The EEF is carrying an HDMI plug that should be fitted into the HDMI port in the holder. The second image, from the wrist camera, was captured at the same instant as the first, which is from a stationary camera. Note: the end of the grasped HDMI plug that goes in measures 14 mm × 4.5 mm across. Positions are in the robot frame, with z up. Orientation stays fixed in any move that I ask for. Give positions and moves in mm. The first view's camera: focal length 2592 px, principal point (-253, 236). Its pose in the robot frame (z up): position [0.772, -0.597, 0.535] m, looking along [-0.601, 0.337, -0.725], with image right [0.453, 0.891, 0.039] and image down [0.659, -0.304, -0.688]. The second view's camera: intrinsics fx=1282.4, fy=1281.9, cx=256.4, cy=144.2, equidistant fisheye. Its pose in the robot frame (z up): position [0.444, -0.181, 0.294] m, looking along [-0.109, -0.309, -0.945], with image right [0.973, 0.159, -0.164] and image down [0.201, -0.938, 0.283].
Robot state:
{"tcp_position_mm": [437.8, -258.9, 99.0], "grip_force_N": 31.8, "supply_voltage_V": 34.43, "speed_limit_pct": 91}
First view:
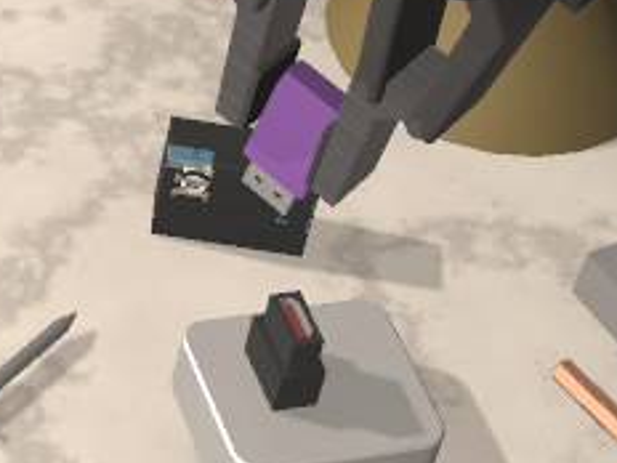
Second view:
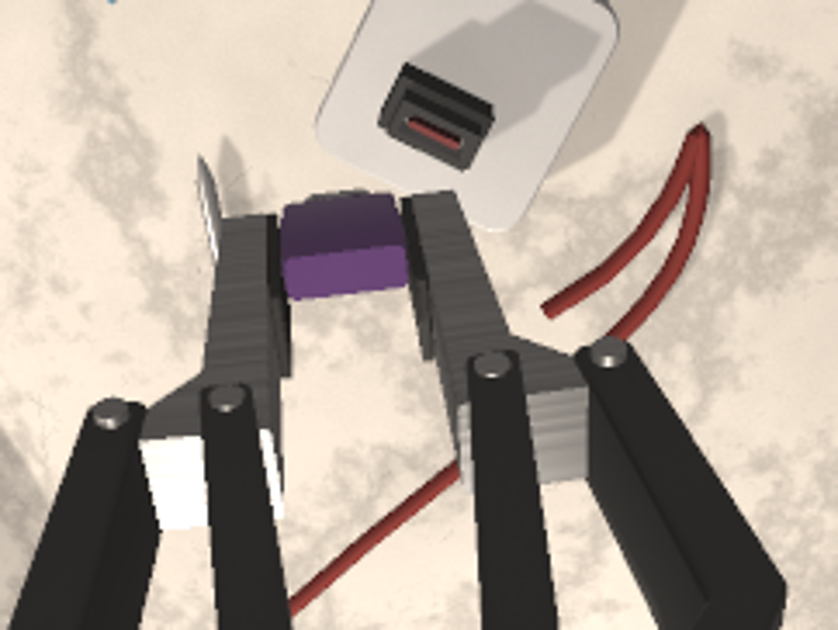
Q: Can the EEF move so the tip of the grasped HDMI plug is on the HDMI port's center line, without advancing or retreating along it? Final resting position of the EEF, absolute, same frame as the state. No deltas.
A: [453.0, -252.8, 99.0]

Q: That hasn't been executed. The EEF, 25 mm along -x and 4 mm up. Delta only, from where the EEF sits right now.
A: [-25.0, 0.0, 4.0]

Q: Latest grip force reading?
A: 31.8 N
